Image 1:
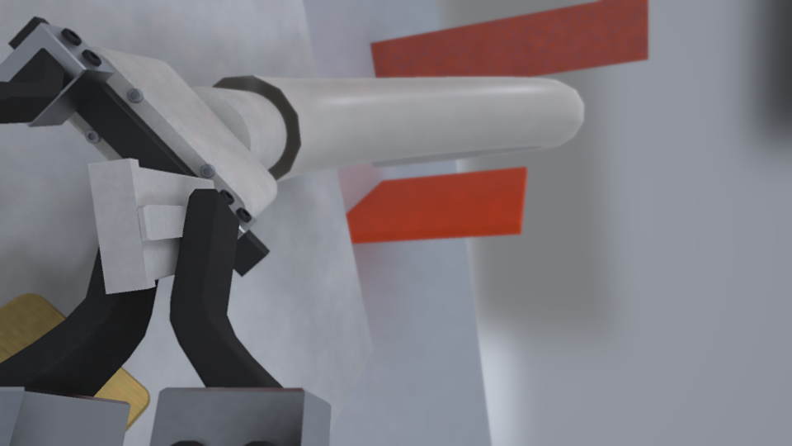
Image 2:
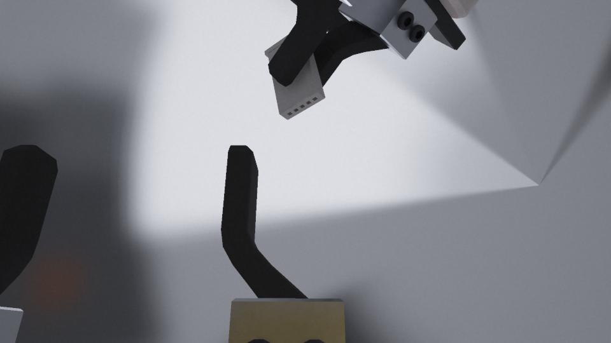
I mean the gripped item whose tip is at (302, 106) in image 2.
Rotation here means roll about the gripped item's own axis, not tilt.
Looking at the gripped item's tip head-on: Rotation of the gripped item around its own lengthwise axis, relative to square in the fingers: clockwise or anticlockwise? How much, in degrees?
clockwise, 7°
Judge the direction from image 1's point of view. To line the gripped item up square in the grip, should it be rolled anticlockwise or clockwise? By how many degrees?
clockwise, 7°
